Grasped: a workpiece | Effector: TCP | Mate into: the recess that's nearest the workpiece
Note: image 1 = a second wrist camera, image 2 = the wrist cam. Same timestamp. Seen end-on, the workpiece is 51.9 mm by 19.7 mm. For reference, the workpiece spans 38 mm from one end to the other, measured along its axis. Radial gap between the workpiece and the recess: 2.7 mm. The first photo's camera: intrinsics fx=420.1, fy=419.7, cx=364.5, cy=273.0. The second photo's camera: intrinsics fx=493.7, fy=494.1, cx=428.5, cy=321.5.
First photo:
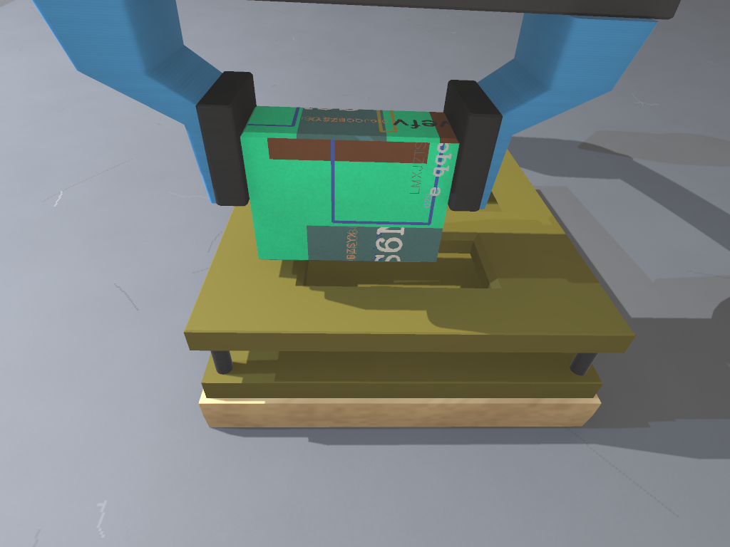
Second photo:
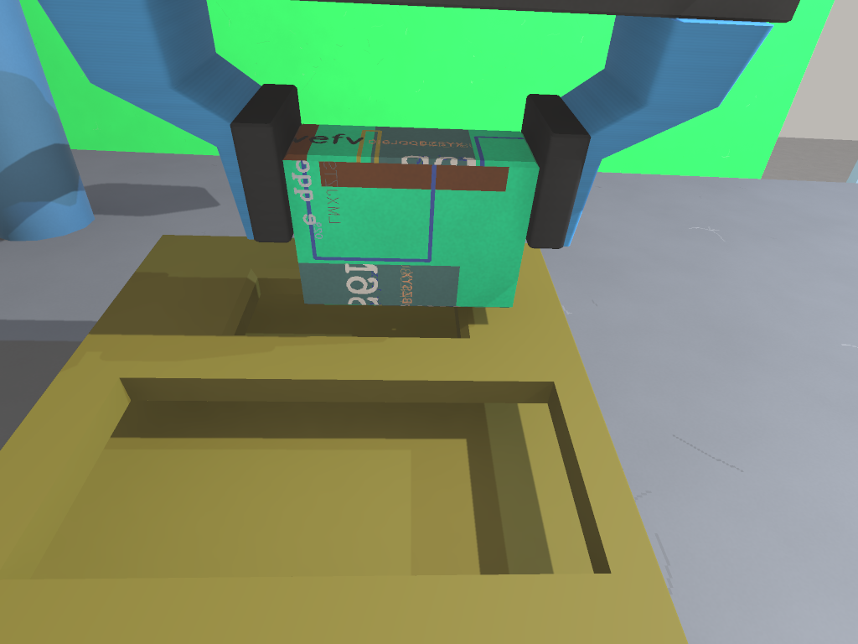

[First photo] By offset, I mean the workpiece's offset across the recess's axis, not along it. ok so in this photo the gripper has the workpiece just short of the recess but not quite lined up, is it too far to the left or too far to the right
too far to the left

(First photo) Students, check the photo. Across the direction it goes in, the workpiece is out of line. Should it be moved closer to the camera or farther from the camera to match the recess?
Farther

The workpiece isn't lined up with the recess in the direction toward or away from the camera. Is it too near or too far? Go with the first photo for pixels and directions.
Too near

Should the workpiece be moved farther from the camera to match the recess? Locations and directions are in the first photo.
Yes
